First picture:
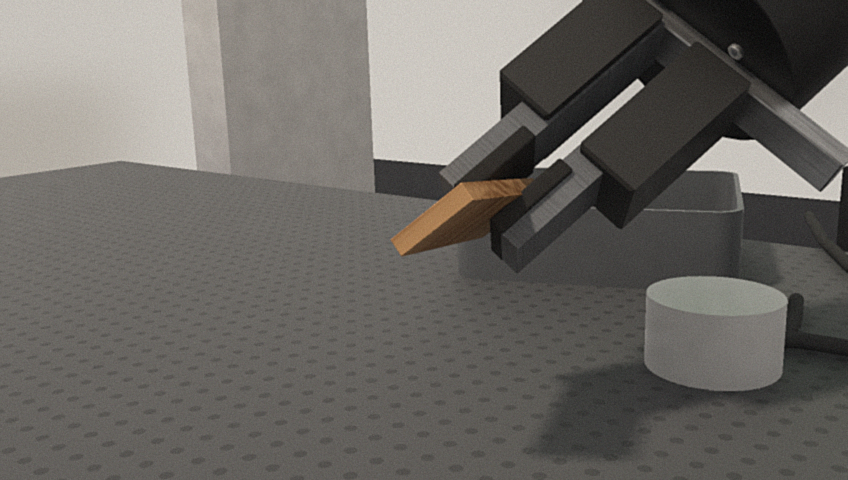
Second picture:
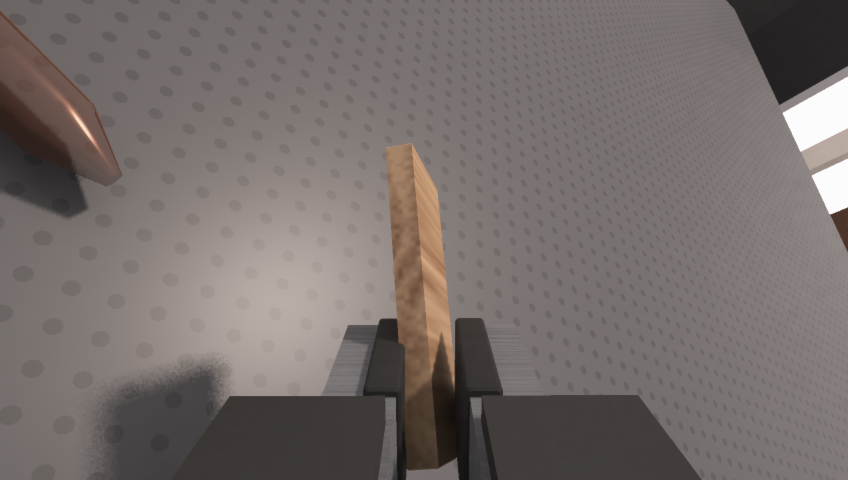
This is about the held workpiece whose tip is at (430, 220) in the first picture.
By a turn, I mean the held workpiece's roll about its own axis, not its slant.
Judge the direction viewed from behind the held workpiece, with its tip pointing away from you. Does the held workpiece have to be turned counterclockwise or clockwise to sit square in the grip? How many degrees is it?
Clockwise, 13°

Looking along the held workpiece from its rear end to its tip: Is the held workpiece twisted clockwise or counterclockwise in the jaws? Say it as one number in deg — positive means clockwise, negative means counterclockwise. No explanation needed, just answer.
-13

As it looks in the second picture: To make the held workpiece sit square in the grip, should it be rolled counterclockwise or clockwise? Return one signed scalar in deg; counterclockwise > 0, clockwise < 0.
-13
